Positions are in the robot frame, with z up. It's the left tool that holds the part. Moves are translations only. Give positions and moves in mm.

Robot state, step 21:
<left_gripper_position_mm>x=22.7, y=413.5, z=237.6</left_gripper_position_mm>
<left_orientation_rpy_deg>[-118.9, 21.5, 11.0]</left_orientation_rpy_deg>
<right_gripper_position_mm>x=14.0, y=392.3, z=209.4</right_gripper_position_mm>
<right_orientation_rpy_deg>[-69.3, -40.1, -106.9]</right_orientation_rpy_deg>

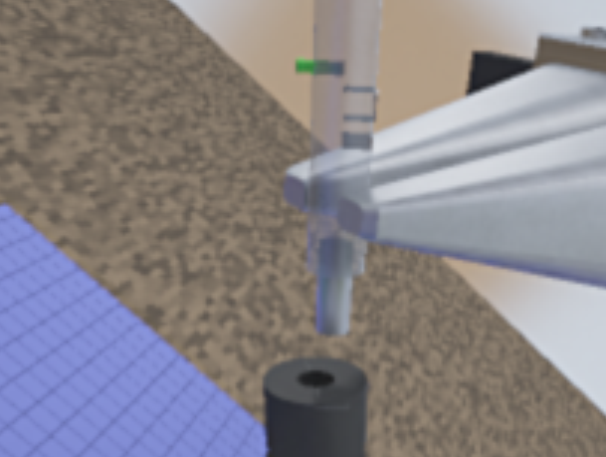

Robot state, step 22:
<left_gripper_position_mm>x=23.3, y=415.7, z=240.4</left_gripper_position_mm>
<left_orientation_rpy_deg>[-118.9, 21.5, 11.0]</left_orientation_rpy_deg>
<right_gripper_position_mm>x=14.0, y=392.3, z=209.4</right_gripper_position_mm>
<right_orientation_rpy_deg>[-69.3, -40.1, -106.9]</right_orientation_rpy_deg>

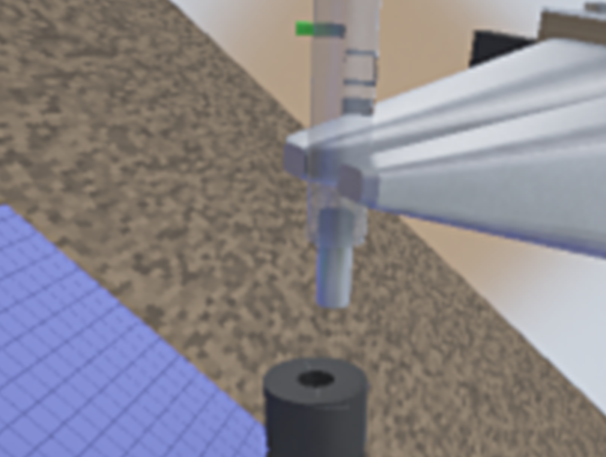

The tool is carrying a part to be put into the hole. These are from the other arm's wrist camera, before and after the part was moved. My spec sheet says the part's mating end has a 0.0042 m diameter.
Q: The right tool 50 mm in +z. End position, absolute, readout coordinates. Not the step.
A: x=14.0, y=392.3, z=259.4
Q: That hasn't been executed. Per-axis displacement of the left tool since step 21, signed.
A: x=0.6, y=2.2, z=2.8
